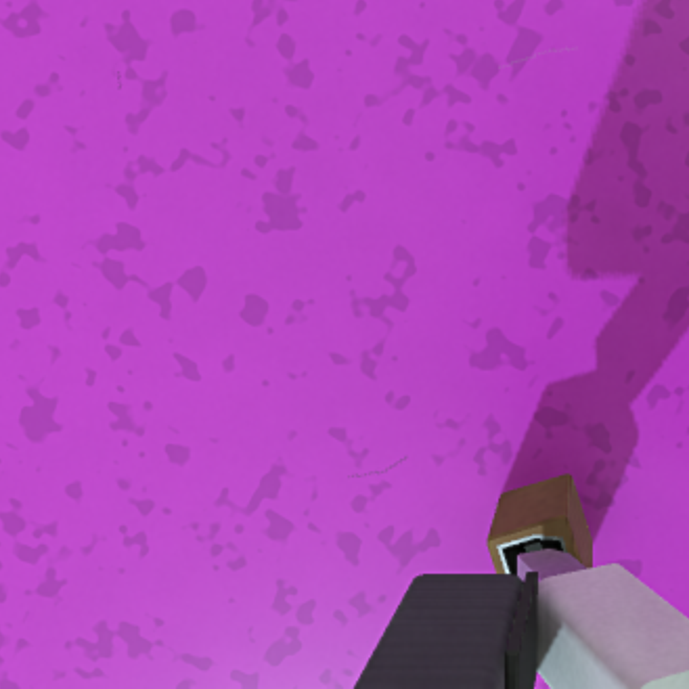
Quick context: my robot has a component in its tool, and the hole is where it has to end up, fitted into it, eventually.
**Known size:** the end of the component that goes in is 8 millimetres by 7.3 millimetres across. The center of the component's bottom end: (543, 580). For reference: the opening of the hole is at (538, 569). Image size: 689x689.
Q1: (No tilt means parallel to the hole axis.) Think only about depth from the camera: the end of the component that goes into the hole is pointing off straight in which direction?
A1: Away from the camera
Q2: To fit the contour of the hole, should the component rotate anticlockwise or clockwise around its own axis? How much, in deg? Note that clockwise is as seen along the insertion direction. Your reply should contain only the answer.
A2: anticlockwise, 17 degrees
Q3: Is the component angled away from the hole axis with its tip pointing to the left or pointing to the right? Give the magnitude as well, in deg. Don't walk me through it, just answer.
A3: left, 23 degrees
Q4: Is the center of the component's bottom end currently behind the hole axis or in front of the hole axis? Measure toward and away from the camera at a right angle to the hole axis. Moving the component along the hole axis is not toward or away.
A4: in front
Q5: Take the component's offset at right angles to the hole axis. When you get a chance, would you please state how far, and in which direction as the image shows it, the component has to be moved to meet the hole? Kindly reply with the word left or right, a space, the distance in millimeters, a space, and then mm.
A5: left 1 mm
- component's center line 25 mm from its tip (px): (627, 664)
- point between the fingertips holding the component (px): (628, 619)
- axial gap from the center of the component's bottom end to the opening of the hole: 4 mm
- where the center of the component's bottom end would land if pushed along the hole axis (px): (545, 565)
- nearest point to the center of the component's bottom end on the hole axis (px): (536, 583)
